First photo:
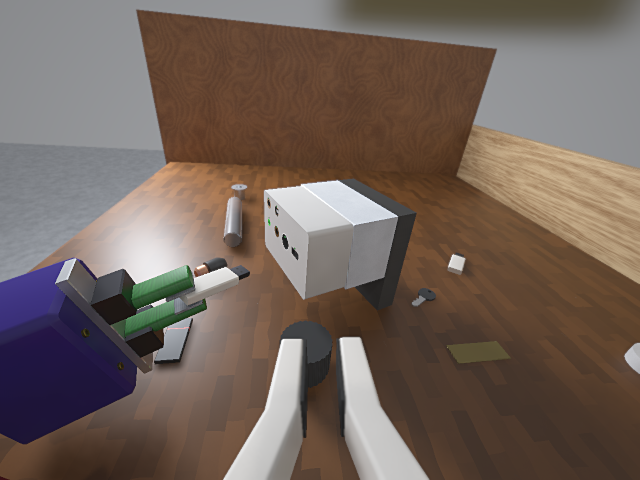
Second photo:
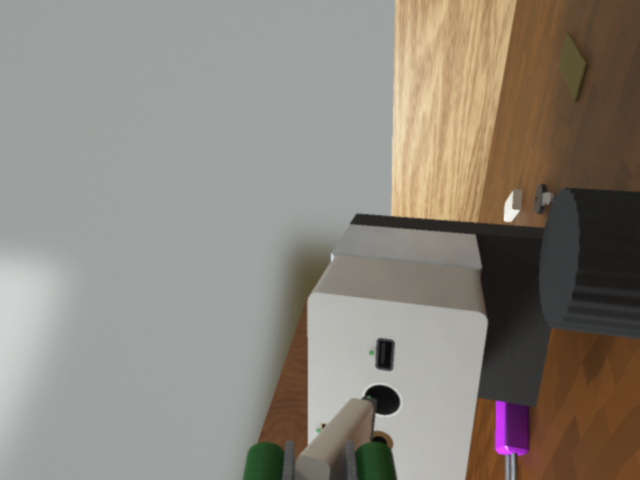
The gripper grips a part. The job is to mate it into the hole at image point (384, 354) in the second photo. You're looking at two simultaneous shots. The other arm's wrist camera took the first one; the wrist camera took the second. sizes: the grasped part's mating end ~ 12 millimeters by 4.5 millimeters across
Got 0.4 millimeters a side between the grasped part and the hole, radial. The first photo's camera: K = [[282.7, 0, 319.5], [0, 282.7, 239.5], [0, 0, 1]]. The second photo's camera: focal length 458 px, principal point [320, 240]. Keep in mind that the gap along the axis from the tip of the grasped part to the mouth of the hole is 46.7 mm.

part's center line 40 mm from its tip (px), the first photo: [197, 288]
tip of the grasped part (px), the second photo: [368, 417]
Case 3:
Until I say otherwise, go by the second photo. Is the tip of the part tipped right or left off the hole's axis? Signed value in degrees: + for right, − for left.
8.3
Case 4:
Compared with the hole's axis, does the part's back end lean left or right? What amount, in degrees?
left, 8.3°
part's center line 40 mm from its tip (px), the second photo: [326, 477]
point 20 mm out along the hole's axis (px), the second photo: [378, 384]
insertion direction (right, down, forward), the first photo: [0.87, -0.18, 0.45]
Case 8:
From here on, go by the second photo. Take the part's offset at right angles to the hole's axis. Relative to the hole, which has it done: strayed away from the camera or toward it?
toward
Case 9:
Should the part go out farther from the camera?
Yes
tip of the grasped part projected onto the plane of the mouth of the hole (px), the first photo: [298, 258]
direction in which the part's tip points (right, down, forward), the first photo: [0.65, -0.25, 0.72]
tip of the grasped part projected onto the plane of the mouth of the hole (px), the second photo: [386, 337]
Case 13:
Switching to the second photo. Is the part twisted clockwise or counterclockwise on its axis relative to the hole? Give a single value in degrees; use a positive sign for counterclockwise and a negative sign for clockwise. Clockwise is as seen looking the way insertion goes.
0.0
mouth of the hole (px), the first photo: [294, 253]
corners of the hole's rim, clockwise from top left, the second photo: [379, 339], [392, 341], [390, 369], [377, 367]
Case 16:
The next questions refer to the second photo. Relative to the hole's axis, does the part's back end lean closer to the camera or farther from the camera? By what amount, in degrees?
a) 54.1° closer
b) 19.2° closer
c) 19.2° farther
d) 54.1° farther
b
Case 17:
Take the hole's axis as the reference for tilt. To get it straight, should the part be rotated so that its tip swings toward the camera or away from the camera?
Toward the camera
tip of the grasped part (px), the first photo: [245, 270]
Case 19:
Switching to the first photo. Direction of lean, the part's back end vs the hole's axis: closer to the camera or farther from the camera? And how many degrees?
closer, 19.7°
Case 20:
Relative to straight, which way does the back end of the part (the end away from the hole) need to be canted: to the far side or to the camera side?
Far side
